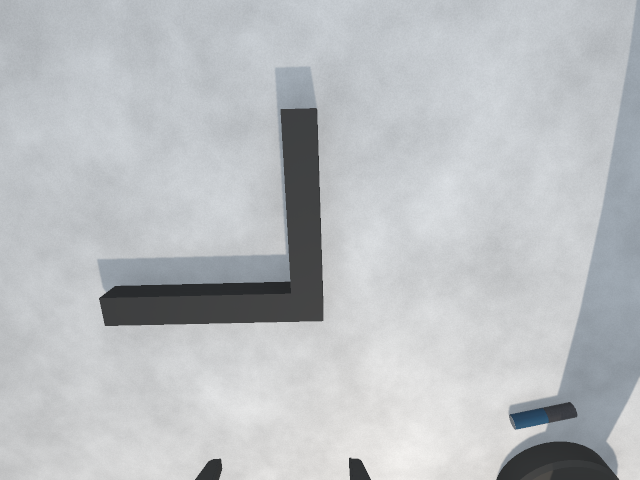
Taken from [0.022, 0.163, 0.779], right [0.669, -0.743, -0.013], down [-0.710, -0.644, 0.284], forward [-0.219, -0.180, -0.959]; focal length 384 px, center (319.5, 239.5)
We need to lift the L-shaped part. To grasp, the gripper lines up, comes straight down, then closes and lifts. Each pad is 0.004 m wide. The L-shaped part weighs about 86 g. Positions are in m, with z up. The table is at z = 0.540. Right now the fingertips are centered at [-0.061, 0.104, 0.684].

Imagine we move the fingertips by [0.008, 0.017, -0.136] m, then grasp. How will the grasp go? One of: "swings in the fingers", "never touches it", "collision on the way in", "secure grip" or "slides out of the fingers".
secure grip
